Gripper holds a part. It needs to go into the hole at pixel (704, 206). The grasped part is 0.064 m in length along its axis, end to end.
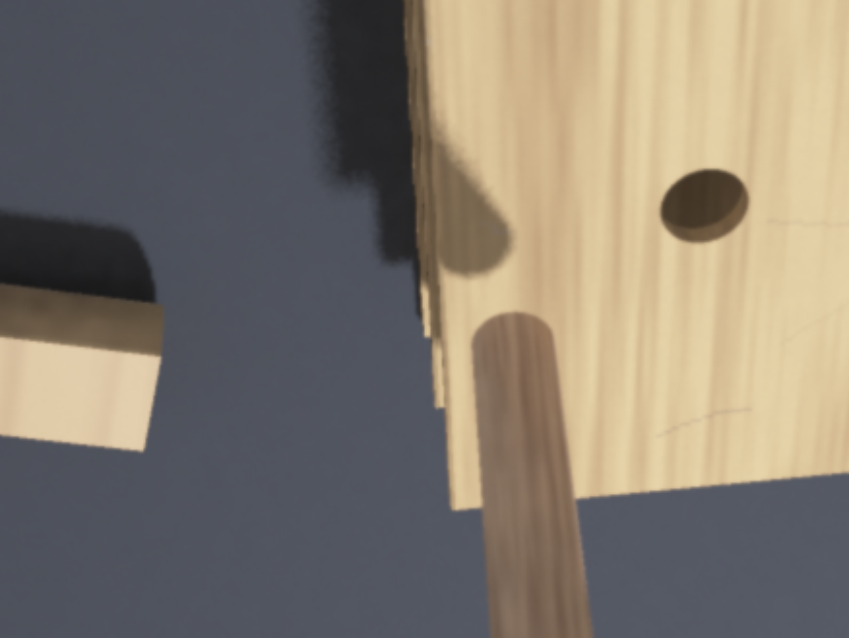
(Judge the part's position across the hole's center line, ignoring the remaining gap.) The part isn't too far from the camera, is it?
Yes, it is.
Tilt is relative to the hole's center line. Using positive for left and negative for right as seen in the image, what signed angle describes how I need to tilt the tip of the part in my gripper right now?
4°
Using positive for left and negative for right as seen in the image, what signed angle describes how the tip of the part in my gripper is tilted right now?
-4°
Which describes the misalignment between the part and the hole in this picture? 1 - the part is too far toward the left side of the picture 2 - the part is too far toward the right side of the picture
1
